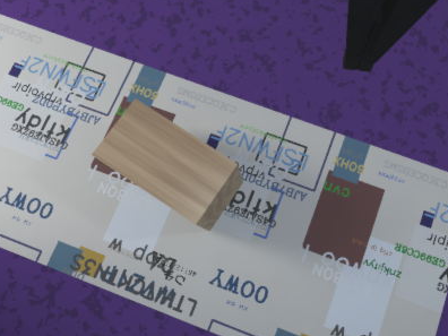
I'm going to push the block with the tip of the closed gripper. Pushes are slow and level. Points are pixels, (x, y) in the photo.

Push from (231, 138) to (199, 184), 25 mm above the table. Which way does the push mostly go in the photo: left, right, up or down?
down

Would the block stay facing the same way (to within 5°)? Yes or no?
No
